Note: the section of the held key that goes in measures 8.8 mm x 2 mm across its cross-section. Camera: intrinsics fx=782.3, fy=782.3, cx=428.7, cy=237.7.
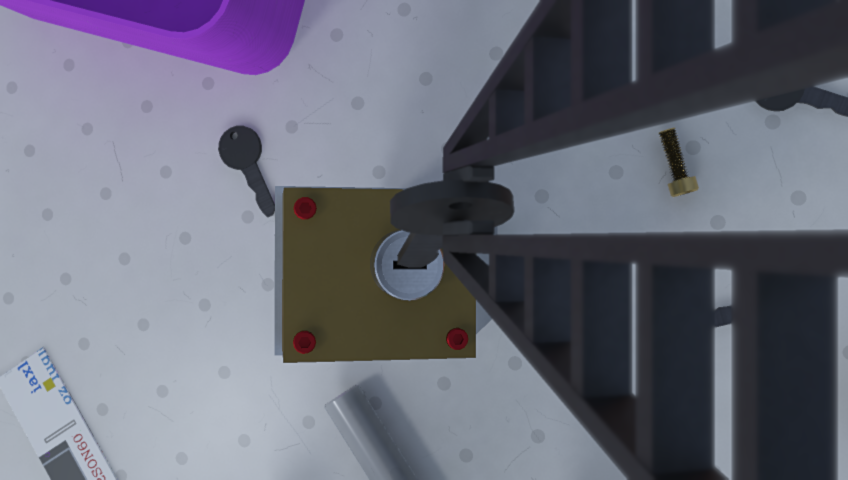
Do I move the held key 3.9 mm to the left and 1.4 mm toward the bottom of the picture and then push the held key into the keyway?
No. That move goes the wrong way. Tilt the held key's rear end 16 degrees toward the bottom of the picture, pivoting on its tip. Move the held key 3.9 mm to the right and 1.4 mm toward the bottom of the picture. Then guide it straight in.
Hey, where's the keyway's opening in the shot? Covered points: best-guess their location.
[410, 264]
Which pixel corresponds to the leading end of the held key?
[414, 263]
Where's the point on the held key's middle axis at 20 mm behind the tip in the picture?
[432, 237]
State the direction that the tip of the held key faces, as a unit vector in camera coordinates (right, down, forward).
[-0.19, 0.28, 0.94]
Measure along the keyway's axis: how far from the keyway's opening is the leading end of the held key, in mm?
Unclear when looking along the axis: about 16 to 37 mm. A look from the side would settle it.
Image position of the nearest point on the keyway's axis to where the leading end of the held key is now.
[432, 269]
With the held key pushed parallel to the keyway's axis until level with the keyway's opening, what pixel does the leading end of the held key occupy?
[395, 259]
